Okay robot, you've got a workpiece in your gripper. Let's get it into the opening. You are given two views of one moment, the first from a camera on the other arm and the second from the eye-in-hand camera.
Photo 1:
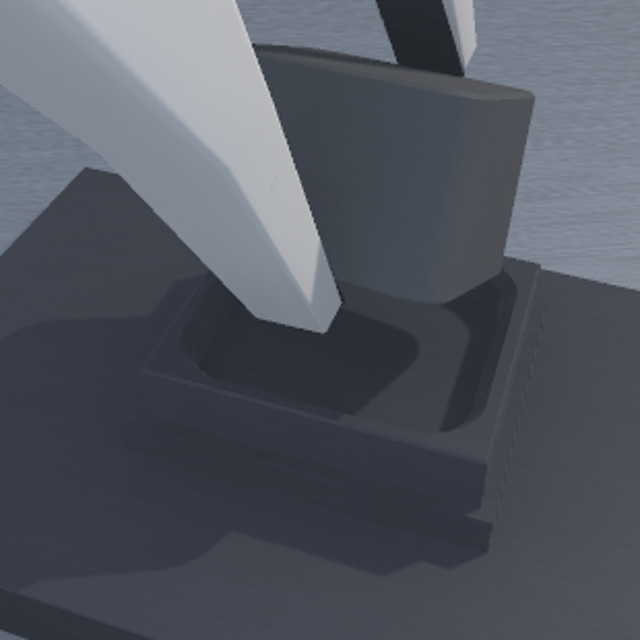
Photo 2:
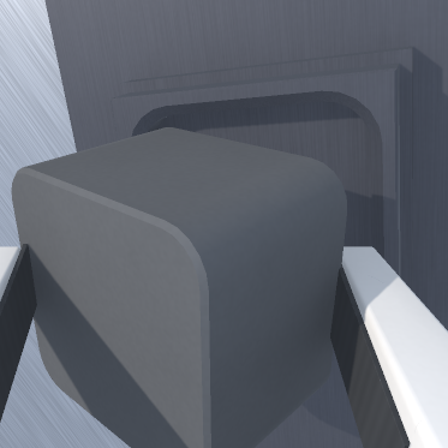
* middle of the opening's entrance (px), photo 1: [354, 312]
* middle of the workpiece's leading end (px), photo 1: [349, 256]
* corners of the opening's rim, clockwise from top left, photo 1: [269, 216], [511, 270], [462, 434], [178, 359]
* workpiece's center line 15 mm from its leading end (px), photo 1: [367, 159]
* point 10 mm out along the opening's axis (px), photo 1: [359, 258]
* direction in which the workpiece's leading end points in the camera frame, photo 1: [-0.18, 0.98, 0.09]
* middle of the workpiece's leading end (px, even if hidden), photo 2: [236, 253]
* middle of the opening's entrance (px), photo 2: [251, 224]
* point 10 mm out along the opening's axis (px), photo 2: [235, 245]
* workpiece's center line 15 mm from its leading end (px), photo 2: [173, 287]
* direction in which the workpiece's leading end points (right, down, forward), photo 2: [0.71, -0.33, 0.63]
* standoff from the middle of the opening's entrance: 10 mm
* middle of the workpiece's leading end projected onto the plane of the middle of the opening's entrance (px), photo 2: [252, 232]
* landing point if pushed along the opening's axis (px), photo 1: [344, 309]
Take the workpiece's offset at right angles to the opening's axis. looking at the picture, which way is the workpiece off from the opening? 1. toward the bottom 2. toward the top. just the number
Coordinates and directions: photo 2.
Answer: 1
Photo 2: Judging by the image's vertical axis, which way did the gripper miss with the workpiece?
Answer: Down
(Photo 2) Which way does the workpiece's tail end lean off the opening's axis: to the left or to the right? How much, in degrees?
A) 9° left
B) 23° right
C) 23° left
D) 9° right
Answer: C
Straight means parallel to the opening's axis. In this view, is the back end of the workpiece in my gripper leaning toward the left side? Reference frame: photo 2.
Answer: Yes
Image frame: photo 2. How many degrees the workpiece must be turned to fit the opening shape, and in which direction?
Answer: 8° counterclockwise
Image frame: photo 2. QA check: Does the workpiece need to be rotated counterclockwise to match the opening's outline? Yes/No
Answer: Yes
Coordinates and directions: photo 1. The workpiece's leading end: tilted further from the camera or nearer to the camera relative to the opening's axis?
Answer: nearer
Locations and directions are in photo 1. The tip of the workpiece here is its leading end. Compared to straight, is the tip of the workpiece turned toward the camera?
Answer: Yes
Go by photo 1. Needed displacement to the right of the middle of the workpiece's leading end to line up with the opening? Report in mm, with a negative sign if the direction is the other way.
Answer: +2
